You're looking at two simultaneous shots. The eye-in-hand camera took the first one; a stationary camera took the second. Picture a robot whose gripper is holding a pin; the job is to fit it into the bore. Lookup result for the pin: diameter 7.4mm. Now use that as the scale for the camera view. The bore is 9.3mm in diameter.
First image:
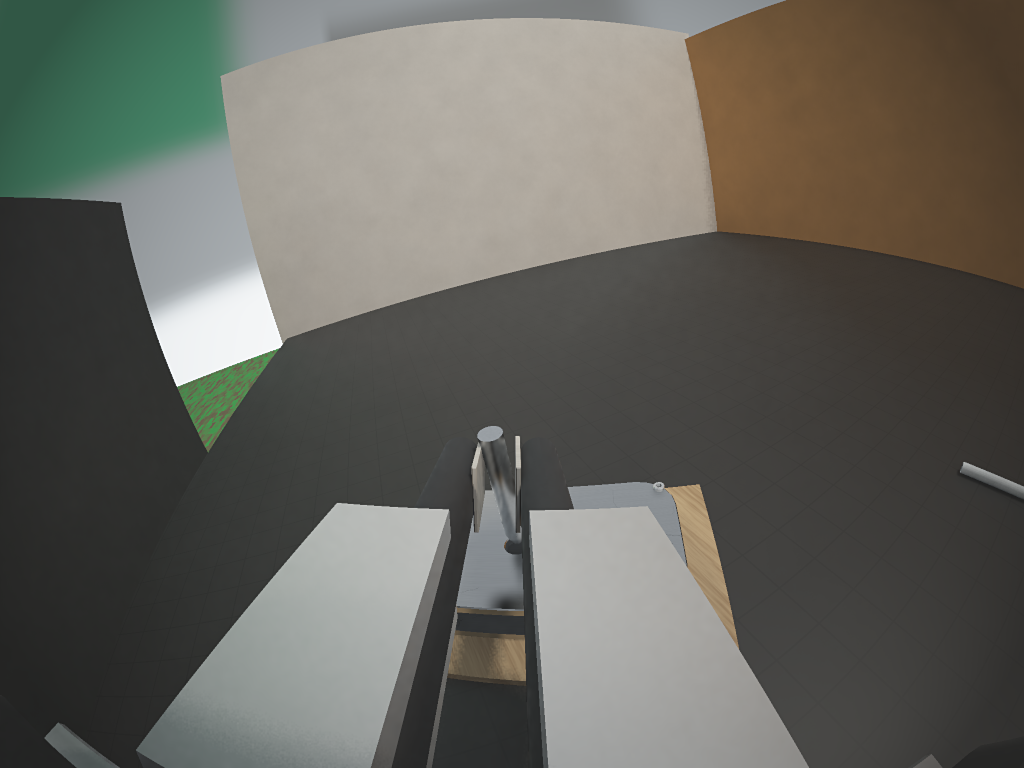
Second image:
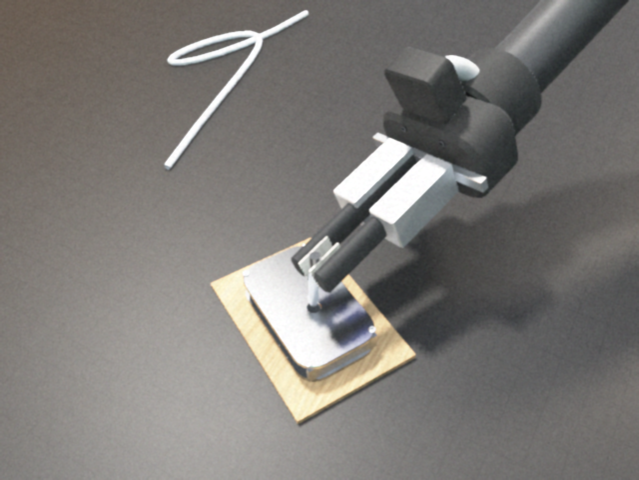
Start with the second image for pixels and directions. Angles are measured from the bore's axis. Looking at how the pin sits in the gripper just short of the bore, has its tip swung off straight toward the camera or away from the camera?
Its tip has swung 3.7° toward the camera.
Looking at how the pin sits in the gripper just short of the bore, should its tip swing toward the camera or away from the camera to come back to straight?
Its tip should swing 3.7° away from the camera.
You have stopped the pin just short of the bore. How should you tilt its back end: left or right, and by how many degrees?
Left, 3.2°
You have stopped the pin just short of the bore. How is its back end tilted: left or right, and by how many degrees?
Right, 3.2°
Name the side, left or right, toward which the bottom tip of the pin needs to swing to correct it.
right
